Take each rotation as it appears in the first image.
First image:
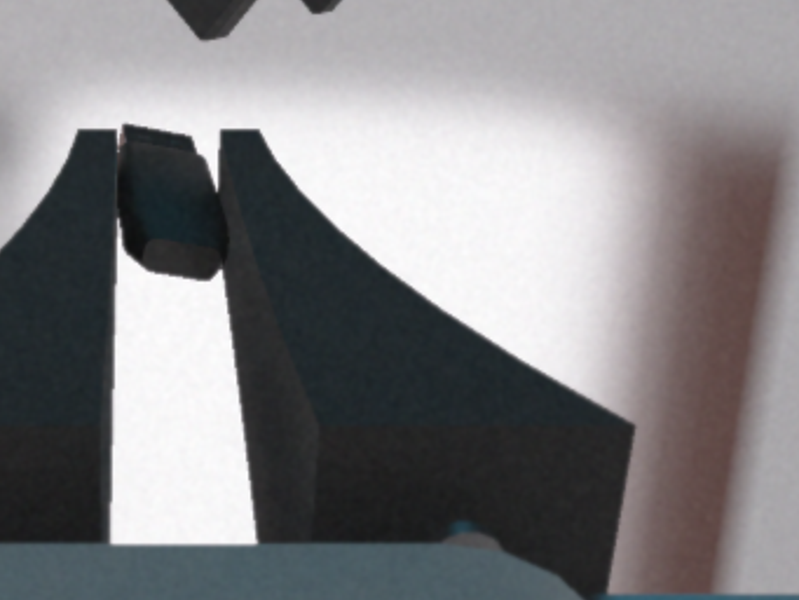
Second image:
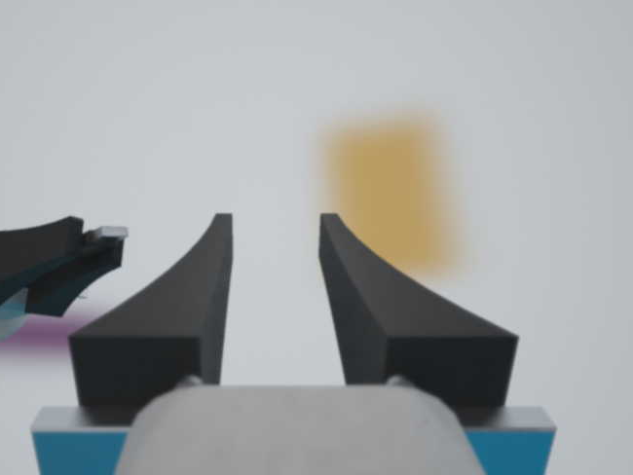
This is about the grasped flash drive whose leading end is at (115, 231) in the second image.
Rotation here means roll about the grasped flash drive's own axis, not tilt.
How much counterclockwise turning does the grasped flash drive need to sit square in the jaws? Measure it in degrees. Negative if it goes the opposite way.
12
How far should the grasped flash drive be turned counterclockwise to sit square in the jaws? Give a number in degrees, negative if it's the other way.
12
